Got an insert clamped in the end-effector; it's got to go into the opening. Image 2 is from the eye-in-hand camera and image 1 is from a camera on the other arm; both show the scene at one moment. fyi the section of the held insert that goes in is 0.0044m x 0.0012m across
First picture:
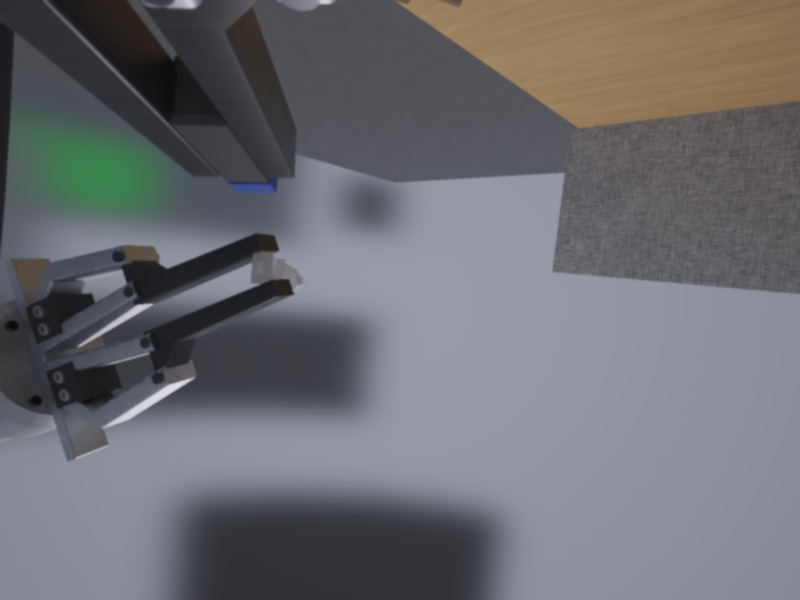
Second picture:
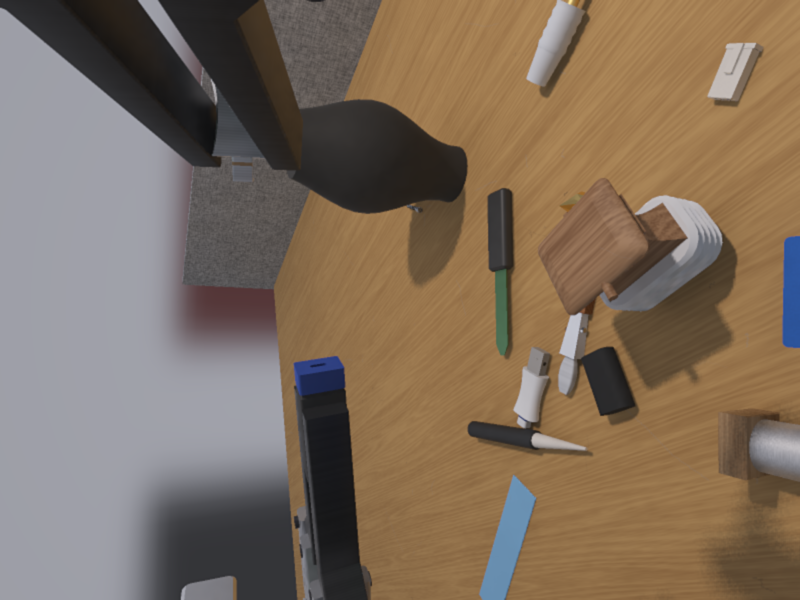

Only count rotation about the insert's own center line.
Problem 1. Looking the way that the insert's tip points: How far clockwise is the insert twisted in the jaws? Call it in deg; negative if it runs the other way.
-23

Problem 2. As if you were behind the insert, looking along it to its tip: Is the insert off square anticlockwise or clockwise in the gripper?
Anticlockwise

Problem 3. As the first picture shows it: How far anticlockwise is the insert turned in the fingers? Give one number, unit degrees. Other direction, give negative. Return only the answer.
-23

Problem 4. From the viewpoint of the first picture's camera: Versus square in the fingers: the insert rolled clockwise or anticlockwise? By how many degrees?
23° clockwise
